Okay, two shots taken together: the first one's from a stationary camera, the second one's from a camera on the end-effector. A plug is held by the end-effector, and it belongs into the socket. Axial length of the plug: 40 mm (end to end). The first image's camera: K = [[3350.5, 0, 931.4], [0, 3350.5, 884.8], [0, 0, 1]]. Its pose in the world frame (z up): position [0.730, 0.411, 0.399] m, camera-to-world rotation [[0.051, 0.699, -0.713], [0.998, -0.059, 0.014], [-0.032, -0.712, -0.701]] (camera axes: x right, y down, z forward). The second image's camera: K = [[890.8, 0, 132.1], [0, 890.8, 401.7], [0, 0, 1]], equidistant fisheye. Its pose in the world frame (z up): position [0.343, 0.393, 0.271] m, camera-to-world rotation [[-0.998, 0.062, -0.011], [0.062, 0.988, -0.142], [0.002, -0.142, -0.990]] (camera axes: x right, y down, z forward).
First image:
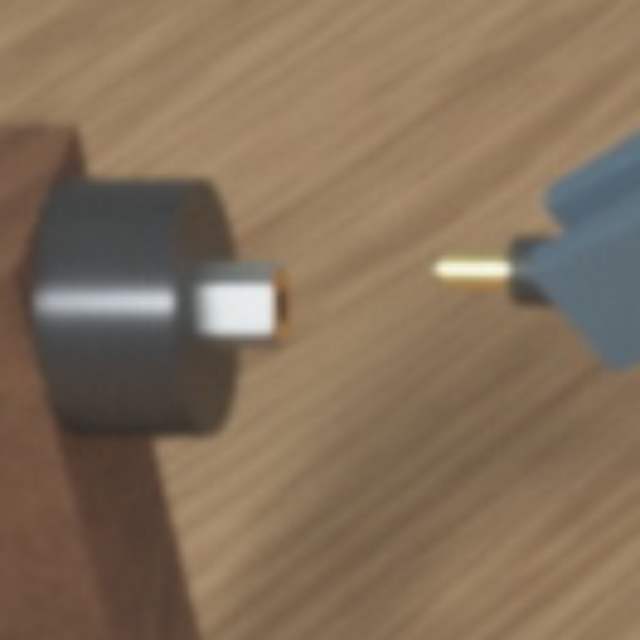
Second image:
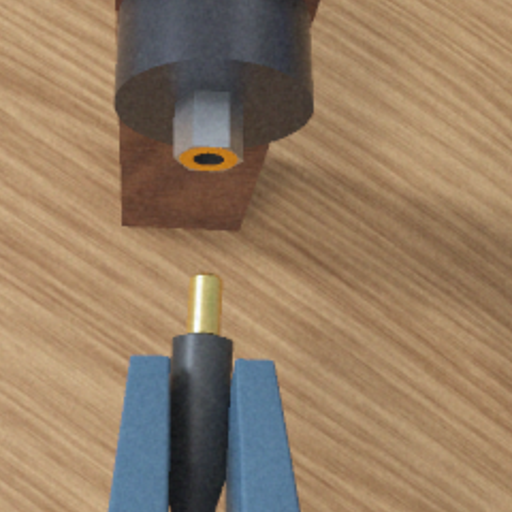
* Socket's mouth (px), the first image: (281, 305)
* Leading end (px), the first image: (438, 269)
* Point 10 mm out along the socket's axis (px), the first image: (350, 305)
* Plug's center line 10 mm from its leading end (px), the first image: (508, 270)
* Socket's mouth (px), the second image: (208, 159)
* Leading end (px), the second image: (206, 275)
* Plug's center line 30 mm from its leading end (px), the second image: (195, 458)
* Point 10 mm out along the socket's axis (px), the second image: (207, 211)
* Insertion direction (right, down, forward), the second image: [0.04, -0.99, 0.14]
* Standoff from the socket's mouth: 23.8 mm
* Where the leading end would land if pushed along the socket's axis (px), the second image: (208, 143)
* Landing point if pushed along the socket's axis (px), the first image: (272, 269)
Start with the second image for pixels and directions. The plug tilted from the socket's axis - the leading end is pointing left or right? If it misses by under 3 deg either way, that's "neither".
neither
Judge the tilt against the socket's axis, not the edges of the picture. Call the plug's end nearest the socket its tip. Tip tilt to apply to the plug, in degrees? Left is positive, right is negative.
+1.9°
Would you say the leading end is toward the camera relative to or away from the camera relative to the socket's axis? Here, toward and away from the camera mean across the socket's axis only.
Toward
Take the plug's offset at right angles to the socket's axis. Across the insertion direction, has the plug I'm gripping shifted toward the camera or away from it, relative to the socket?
It has shifted toward the camera.
